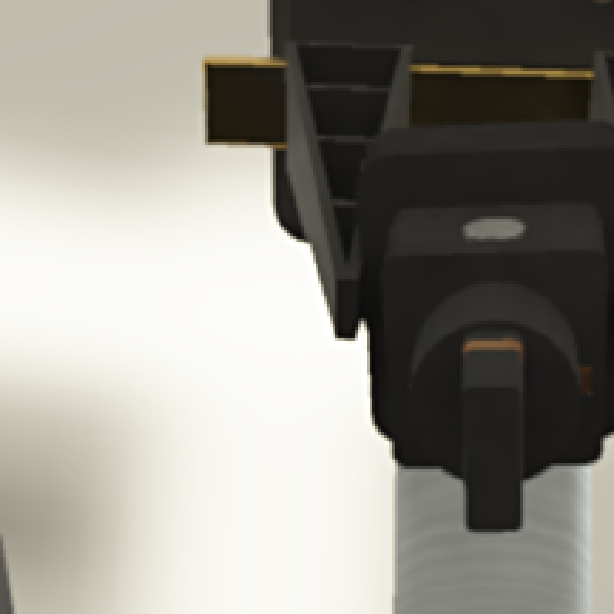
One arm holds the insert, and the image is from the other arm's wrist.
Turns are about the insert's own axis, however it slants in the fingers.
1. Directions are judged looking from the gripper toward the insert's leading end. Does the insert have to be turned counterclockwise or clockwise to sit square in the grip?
Counterclockwise
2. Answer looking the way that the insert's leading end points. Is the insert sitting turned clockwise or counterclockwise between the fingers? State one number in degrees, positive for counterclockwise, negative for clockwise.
-4
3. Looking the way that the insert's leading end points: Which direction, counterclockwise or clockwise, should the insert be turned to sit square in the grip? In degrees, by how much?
4° counterclockwise
